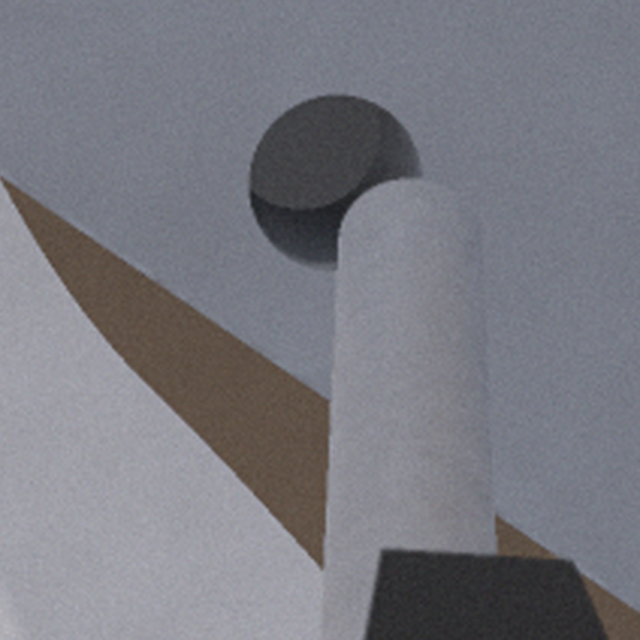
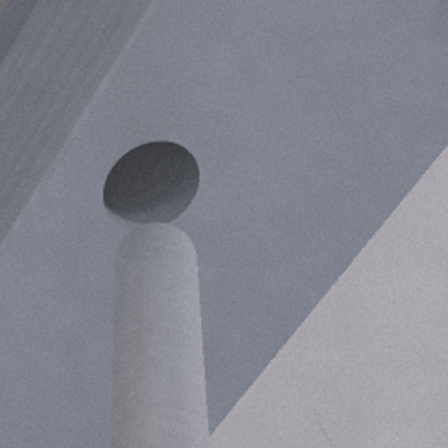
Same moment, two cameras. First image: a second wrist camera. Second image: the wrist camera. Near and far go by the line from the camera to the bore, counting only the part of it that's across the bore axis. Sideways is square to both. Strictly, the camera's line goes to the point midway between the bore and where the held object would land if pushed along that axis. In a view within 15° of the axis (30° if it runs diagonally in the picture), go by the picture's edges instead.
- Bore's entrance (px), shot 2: [151, 186]
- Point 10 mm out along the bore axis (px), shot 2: [187, 252]
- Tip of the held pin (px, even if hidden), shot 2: [156, 255]
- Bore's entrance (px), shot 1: [336, 184]
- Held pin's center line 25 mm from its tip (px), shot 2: [159, 422]
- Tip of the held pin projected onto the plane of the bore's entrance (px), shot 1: [393, 211]
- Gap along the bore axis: 6 mm
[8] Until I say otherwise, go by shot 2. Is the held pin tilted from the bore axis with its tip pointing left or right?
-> Right
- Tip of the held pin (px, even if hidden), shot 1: [410, 236]
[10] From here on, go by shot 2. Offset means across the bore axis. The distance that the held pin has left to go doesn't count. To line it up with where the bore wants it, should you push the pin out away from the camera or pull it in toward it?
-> Pull in
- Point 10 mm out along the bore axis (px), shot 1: [362, 226]
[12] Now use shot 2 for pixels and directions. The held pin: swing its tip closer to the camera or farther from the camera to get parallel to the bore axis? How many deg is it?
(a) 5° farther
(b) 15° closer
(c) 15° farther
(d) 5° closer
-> b
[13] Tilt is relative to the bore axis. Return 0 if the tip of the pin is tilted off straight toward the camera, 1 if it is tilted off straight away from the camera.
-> 1
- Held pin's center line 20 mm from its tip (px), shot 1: [410, 465]
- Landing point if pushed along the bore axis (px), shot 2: [136, 218]
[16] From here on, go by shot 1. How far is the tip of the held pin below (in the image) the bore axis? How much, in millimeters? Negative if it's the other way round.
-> 2
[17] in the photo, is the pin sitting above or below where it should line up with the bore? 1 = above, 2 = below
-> 2
